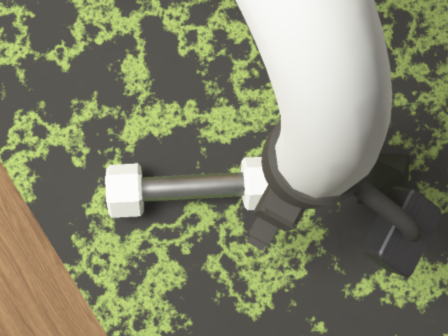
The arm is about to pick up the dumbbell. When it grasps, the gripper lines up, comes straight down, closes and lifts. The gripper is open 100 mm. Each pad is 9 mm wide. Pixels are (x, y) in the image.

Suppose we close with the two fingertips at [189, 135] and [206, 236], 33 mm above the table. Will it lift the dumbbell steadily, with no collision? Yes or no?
No
